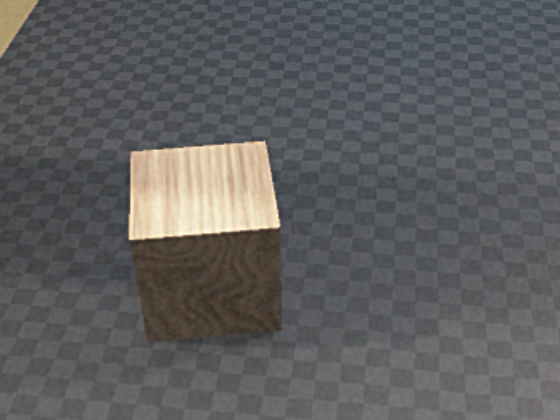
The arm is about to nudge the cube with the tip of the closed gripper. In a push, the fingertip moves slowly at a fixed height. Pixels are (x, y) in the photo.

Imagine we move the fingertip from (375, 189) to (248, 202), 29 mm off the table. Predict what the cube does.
It slides, and turns counterclockwise by about 10° (seen from above).
